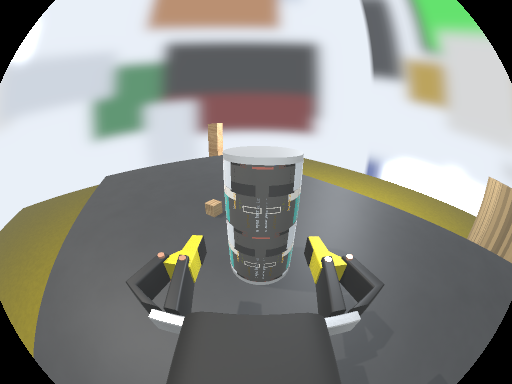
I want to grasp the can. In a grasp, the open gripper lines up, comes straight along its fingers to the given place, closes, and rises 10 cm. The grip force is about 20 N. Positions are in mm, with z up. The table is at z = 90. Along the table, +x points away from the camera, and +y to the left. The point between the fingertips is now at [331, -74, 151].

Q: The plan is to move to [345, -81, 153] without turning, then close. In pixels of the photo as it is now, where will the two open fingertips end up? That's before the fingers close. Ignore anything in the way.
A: [216, 231] and [309, 232]

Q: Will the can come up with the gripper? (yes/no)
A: no

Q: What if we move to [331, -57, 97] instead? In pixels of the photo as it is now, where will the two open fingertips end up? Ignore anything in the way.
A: [197, 286] and [276, 290]
